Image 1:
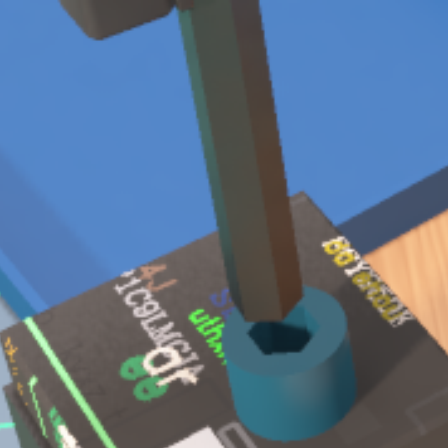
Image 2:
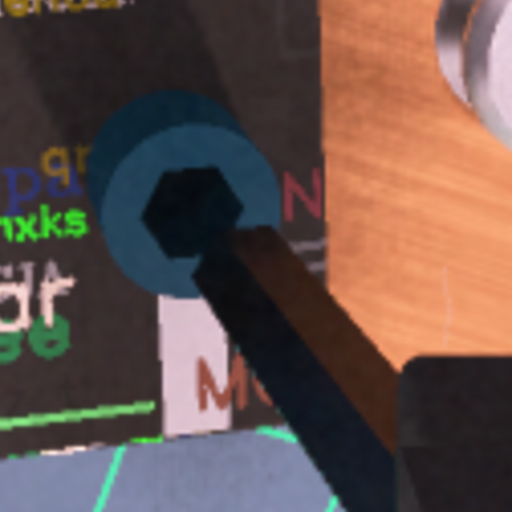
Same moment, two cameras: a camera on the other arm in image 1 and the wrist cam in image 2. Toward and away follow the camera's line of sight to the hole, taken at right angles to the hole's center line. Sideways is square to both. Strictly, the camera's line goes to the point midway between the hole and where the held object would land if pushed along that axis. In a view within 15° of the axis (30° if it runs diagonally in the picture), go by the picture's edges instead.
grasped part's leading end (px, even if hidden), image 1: (267, 299)
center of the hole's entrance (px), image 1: (283, 329)
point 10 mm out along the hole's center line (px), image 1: (274, 278)
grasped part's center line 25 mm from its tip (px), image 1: (245, 168)
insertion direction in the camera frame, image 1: [0.06, 0.81, 0.58]
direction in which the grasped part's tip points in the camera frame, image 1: [0.03, 0.77, 0.63]
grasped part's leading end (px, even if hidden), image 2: (242, 270)
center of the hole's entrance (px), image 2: (192, 212)
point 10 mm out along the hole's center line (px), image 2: (212, 248)
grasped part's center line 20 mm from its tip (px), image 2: (311, 361)
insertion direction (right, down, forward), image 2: [-0.15, -0.21, 0.97]
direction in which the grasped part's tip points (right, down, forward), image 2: [-0.22, -0.21, 0.95]
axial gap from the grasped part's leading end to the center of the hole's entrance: 9.6 mm
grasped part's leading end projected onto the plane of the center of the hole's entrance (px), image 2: (221, 234)
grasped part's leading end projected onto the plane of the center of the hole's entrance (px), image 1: (277, 349)

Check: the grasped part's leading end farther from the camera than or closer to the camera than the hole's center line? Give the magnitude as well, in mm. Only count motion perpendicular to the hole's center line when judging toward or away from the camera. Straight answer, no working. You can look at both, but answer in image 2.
3.4 mm farther

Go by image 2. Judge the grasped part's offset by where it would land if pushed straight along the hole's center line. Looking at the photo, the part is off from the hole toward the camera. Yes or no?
No

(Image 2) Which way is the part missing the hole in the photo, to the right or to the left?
It's missing it to the right.

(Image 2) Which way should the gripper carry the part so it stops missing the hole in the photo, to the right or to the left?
It should carry it to the left.

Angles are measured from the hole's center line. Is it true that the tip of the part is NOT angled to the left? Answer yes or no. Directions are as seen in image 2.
no

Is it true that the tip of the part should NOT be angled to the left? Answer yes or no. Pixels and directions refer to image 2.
yes
